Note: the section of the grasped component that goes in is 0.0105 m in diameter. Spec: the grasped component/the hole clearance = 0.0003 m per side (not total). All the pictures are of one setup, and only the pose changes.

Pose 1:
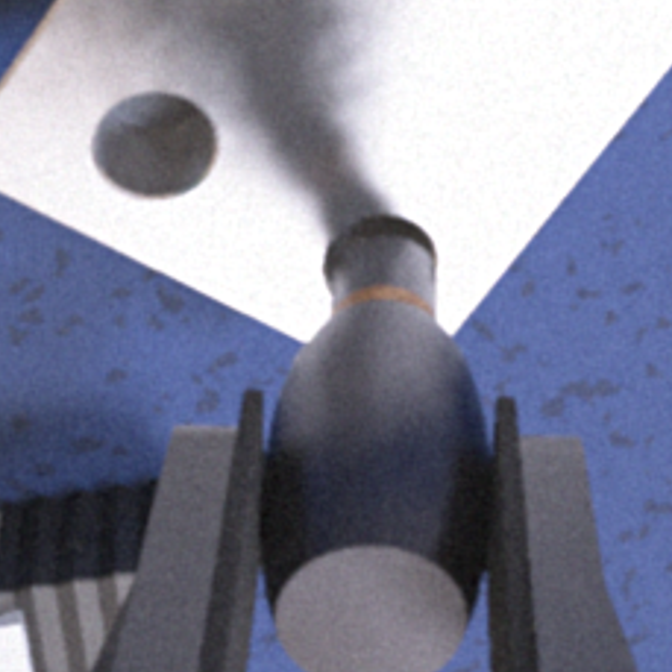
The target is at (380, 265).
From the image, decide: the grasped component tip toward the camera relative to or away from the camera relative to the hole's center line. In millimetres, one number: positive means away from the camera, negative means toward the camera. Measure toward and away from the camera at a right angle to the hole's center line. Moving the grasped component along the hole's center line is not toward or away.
0.0
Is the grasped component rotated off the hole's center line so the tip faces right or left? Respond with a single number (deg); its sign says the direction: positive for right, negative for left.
8

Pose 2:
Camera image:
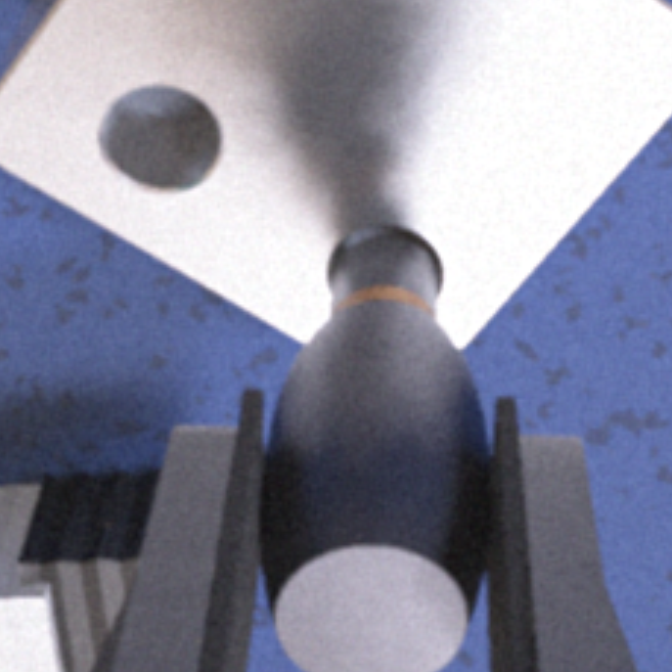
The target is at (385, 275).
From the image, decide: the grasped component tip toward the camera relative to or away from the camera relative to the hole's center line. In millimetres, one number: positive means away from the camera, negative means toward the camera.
0.0
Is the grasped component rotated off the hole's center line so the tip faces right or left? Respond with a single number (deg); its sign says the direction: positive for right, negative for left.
0

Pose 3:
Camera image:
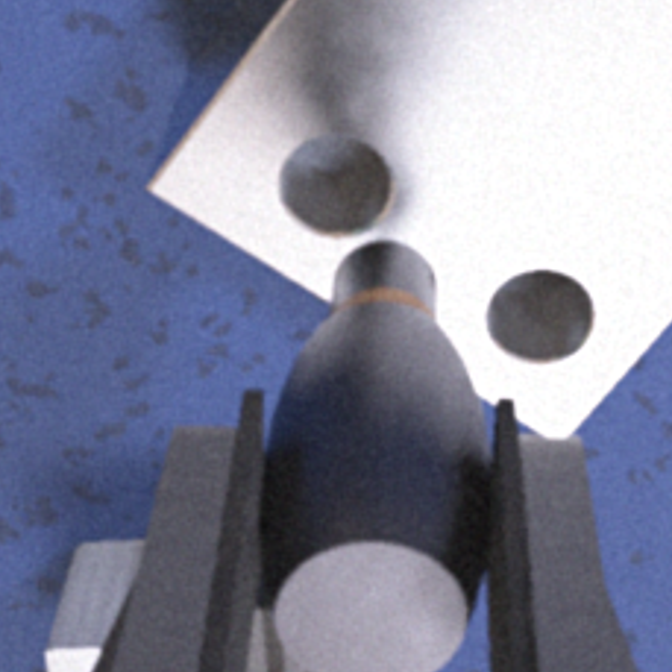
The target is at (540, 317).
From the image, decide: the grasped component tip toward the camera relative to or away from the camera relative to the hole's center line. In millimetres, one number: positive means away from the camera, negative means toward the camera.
-9.4
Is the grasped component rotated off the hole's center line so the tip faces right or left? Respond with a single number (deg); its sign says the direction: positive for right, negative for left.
0

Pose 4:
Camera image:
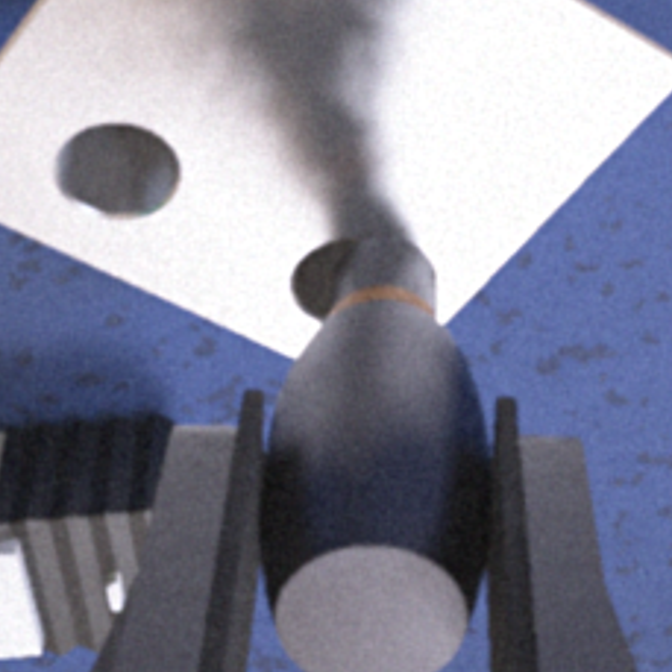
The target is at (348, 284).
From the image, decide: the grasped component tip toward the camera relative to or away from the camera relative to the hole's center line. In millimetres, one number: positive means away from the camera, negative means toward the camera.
-1.3
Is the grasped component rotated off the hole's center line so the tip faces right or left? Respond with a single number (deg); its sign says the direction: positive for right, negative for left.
3

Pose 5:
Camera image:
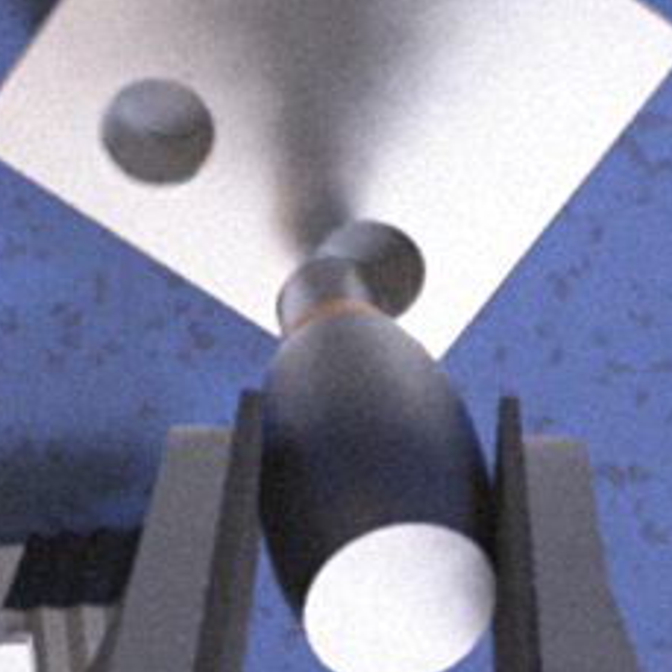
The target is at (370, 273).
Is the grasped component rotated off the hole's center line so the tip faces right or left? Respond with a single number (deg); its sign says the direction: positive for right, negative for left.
-11

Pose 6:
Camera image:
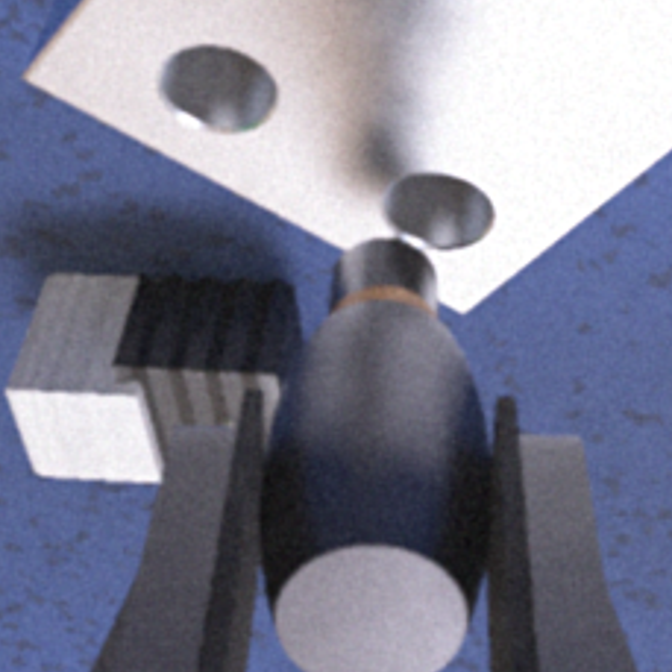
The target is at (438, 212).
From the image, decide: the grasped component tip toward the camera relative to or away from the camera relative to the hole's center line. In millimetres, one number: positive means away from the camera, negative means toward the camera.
2.8
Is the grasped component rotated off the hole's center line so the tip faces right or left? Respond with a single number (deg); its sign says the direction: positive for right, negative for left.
-4

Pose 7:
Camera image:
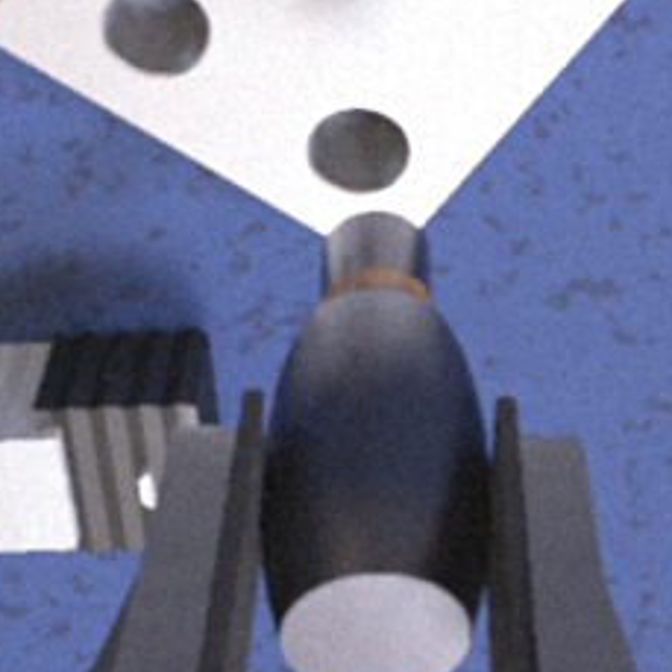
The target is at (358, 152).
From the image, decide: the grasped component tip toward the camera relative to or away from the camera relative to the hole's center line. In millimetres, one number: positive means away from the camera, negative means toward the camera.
-3.2
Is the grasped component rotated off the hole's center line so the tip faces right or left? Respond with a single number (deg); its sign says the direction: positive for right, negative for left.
-2

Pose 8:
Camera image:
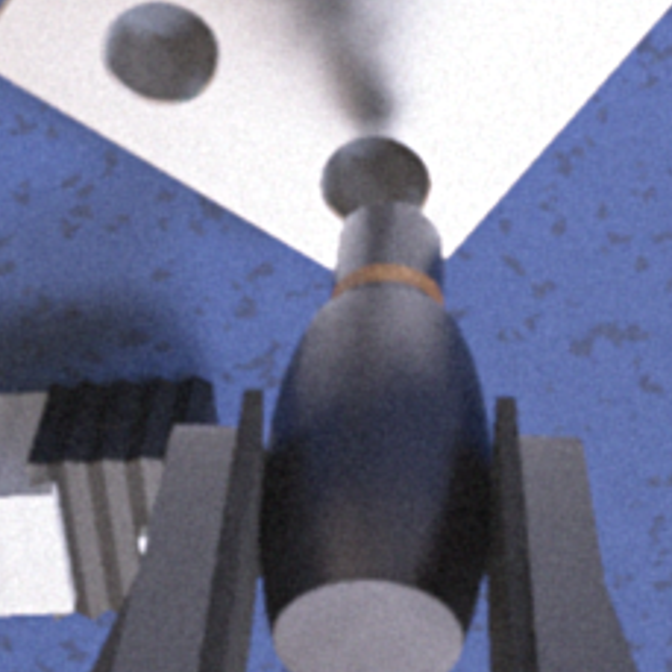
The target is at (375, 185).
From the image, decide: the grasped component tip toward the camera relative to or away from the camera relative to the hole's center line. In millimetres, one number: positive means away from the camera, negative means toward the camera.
-0.8
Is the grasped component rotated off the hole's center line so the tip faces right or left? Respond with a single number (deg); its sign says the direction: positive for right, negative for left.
1
